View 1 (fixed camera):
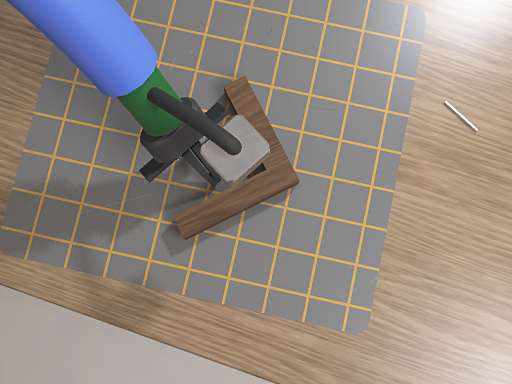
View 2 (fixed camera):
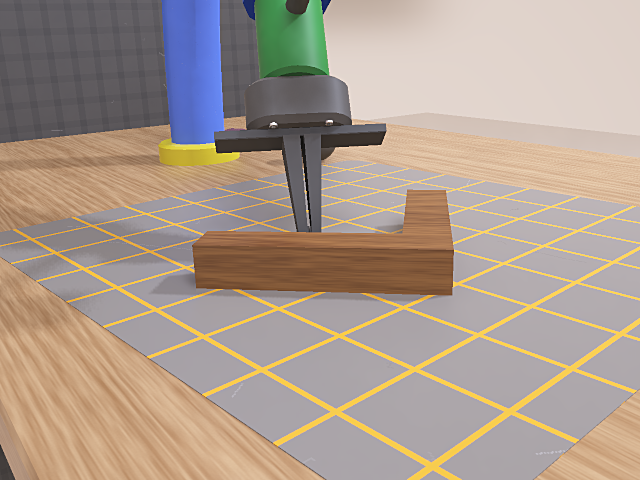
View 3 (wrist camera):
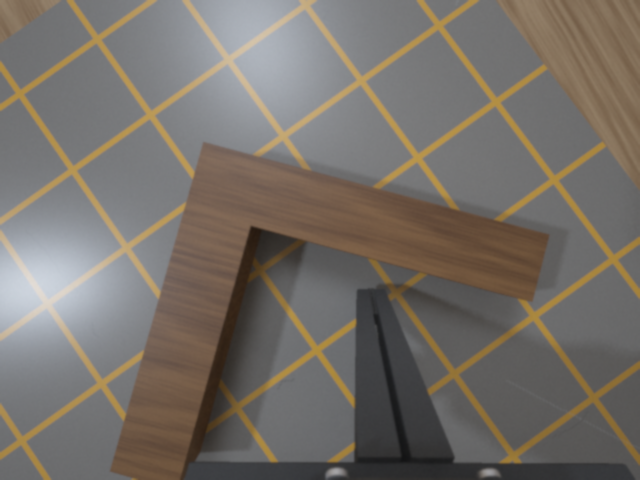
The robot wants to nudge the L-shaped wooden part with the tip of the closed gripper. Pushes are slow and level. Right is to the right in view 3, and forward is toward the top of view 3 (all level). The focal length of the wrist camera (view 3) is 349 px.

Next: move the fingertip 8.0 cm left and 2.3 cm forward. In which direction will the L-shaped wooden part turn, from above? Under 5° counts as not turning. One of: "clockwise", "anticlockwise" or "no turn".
no turn

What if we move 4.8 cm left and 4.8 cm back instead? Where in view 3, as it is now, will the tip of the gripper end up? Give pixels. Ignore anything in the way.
(257, 406)

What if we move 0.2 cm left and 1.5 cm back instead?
(366, 329)

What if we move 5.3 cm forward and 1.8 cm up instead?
(375, 161)

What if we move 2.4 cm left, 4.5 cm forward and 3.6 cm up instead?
(310, 172)
